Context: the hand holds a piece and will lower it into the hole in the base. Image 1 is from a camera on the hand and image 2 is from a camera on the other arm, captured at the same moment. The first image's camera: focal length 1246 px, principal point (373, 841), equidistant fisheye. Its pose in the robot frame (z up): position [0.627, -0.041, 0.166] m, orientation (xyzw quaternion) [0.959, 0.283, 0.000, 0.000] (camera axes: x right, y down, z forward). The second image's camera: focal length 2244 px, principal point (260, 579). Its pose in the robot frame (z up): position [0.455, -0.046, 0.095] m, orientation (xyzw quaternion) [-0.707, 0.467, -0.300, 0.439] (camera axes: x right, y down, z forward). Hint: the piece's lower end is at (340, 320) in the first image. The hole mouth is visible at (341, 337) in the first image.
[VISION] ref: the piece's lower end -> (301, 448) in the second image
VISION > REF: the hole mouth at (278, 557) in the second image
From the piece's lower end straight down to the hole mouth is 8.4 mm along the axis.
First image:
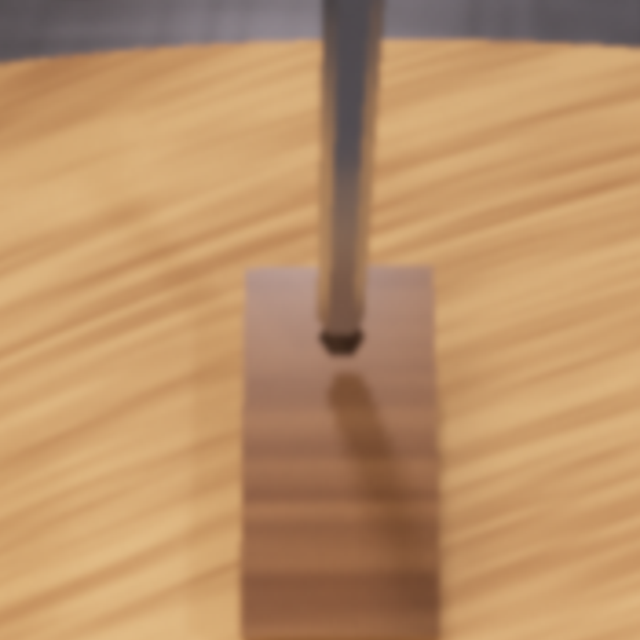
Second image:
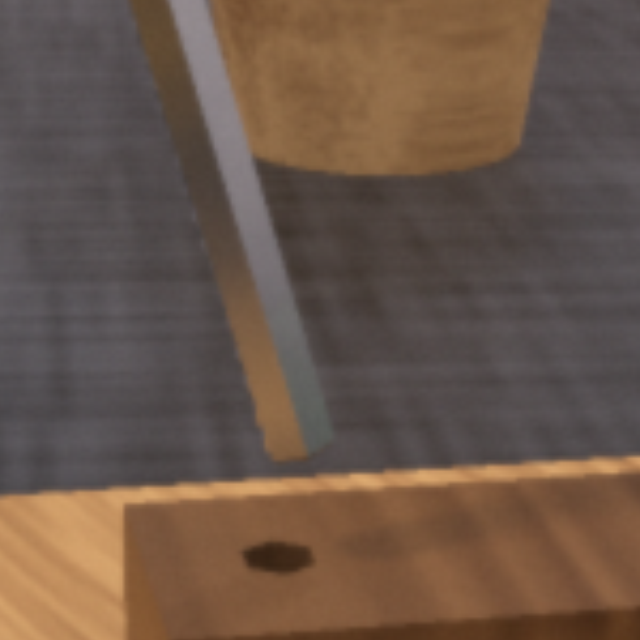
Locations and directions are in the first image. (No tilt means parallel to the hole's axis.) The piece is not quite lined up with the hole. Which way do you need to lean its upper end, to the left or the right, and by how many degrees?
To the left, 4°
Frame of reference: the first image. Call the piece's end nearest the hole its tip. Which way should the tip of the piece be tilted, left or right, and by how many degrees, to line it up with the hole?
Right, 4 degrees
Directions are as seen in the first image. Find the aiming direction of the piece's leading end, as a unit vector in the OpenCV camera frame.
[-0.05, 0.29, 0.96]
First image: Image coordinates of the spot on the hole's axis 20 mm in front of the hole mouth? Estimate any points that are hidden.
(337, 264)
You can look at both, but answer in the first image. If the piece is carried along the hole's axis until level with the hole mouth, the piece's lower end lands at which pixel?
(342, 348)
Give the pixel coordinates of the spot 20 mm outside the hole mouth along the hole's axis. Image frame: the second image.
(284, 292)
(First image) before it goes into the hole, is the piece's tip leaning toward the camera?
yes
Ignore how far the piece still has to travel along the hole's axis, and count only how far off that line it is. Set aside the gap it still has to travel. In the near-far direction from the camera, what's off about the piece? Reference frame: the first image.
It's too near the camera.
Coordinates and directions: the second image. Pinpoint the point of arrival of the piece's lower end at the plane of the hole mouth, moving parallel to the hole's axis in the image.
(299, 555)
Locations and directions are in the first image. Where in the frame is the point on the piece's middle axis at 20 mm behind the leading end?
(345, 196)
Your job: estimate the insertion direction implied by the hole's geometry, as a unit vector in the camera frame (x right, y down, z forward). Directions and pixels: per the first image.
[0.00, 0.00, 1.00]
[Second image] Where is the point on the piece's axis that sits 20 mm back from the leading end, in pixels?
(221, 183)
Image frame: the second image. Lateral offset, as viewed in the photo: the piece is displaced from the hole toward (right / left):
Right
